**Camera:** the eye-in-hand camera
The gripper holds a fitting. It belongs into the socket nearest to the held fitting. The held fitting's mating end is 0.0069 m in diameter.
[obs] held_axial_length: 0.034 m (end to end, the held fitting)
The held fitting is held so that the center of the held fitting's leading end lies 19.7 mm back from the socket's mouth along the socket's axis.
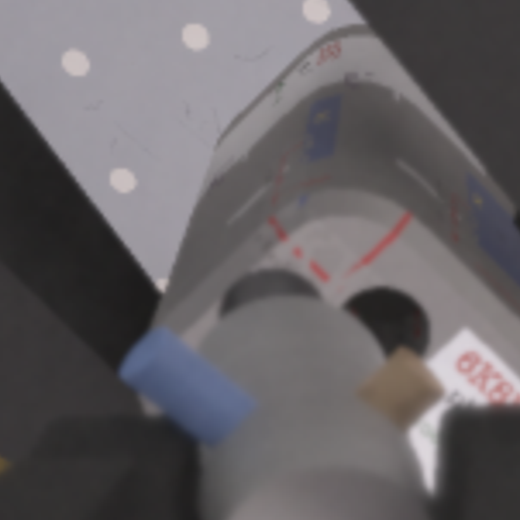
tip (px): [273, 316]
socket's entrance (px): [382, 331]
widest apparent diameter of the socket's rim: 98 px
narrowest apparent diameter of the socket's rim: 90 px
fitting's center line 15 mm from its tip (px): [293, 409]
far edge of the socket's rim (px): [377, 376]
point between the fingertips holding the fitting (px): [325, 478]
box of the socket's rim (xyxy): [333, 286, 430, 376]
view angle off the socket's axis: 21°
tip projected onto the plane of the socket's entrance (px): [291, 223]
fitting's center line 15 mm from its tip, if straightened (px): [255, 408]
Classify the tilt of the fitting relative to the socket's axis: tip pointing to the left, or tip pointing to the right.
left
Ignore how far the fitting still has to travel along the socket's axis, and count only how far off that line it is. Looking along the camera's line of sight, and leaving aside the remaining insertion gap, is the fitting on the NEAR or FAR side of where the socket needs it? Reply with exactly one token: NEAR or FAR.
NEAR
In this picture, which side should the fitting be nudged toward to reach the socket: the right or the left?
It should be nudged toward the right.
